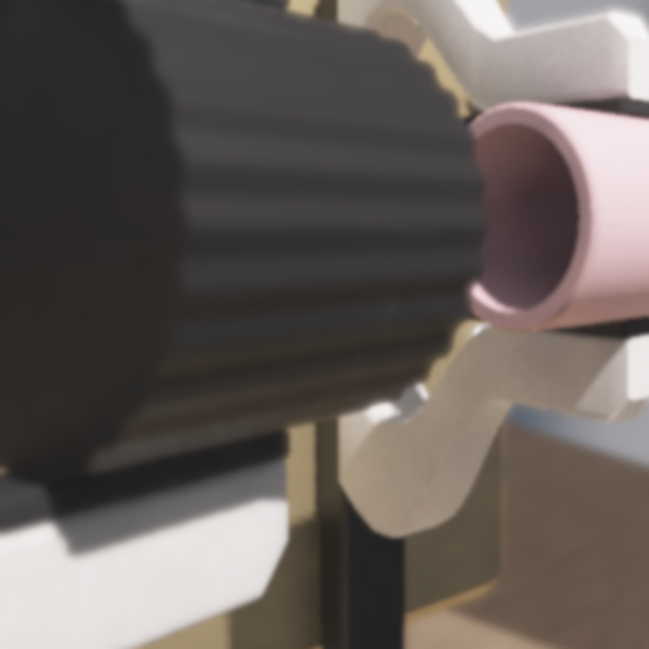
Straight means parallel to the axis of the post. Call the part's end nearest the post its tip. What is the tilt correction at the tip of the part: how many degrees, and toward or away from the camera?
7° toward the camera
